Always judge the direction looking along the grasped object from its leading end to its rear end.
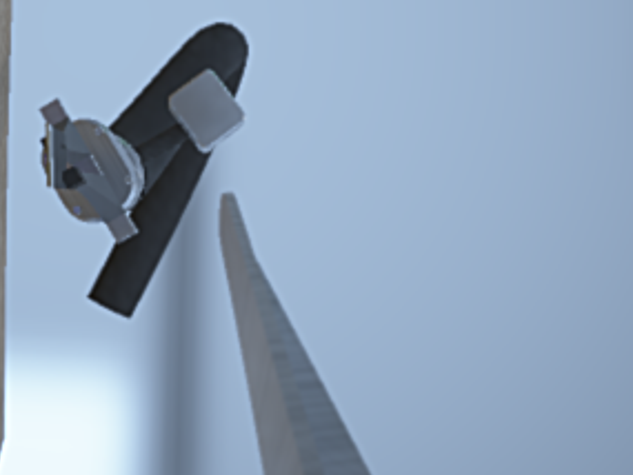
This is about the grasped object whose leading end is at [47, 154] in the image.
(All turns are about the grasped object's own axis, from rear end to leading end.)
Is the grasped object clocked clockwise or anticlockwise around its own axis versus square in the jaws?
Clockwise
